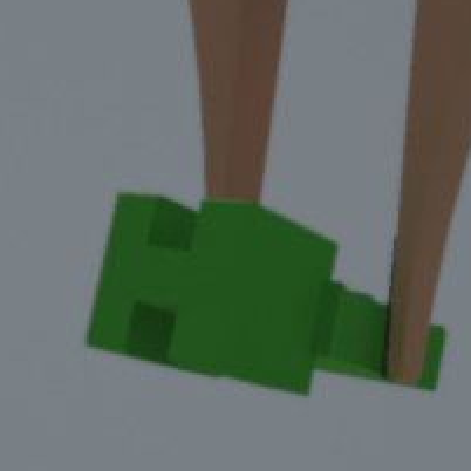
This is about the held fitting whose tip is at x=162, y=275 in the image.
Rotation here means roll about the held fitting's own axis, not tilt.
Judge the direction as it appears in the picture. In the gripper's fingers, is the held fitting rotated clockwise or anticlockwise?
clockwise

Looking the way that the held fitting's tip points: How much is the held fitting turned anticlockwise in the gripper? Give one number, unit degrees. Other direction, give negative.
6

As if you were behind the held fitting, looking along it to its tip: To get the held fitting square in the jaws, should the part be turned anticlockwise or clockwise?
clockwise
